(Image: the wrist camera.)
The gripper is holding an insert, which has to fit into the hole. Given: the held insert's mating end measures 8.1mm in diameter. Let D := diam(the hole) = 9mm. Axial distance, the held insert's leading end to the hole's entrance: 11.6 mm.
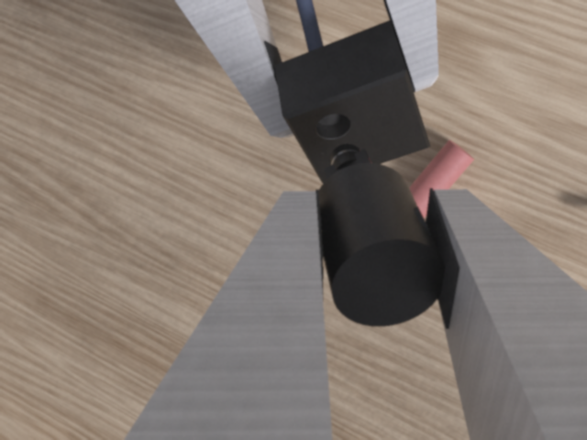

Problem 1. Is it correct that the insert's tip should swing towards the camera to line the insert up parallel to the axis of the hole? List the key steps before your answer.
If it were straight, the insert would be seen about 50° from end-on
It's seen about 32° from end-on
Its back end leans 50 - 32 = 18° towards the camera, so its tip points away from the camera
=> Yes
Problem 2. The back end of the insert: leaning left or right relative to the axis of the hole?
Right
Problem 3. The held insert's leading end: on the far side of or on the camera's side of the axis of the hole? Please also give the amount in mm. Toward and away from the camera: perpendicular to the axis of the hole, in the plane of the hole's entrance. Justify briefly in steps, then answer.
Tip at [345, 157], hole at [333, 127]
Gap along the axis ≈ 11.6 mm
Pushed straight in, it lands at [337, 123]
Its miss has a component of 2.7 px towards the camera
Scale that way ≈ 2.66 px/mm
Offset = 2.7 / 2.66 = 1.0 mm
=> 1.0 mm to the camera's side
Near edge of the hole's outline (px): [330, 115]
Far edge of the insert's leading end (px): [348, 170]
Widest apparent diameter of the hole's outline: 35 px
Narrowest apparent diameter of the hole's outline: 24 px
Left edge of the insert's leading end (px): [330, 161]
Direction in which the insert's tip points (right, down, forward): [-0.10, -0.58, 0.80]
